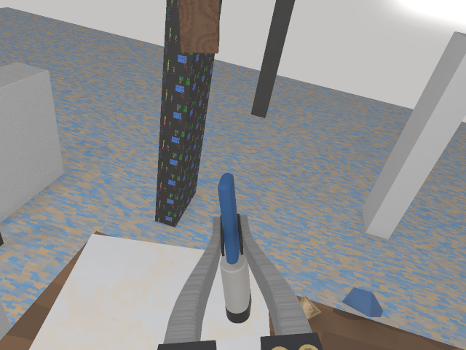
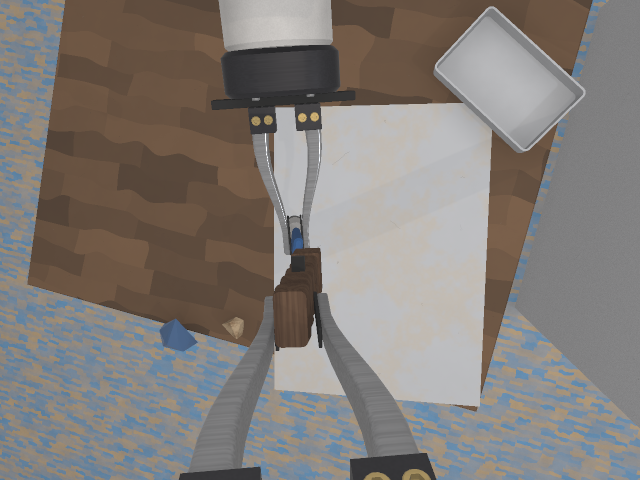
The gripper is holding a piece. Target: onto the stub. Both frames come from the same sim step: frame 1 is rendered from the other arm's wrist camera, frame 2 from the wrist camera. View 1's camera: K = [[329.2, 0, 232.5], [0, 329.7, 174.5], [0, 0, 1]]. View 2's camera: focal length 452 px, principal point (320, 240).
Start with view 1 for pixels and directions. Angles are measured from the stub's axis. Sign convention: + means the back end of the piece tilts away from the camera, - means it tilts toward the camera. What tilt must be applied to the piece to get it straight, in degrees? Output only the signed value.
+4

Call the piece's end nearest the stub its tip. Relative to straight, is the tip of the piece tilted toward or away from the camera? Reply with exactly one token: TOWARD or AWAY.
AWAY

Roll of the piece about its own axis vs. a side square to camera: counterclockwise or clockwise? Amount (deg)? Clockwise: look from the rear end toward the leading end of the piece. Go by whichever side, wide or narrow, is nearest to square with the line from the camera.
4° clockwise

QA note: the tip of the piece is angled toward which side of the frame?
Left

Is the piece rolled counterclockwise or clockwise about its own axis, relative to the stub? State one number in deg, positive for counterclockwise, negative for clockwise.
10
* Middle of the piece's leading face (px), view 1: (201, 46)
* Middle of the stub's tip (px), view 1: (225, 178)
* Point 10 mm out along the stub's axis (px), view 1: (223, 160)
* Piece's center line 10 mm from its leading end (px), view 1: (201, 18)
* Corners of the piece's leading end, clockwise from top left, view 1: (186, 39), (219, 40), (218, 54), (180, 52)
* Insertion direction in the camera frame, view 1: [0.08, 0.86, 0.50]
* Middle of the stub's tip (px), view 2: (297, 249)
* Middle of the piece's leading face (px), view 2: (308, 268)
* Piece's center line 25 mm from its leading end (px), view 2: (305, 278)
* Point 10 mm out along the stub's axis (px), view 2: (298, 252)
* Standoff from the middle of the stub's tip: 61.8 mm
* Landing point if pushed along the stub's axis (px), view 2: (303, 247)
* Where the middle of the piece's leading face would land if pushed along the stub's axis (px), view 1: (217, 180)

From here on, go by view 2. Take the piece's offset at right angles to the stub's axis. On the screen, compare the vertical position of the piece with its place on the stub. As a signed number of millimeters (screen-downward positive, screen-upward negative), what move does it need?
+1.3 mm

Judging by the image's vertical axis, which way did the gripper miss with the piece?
Up
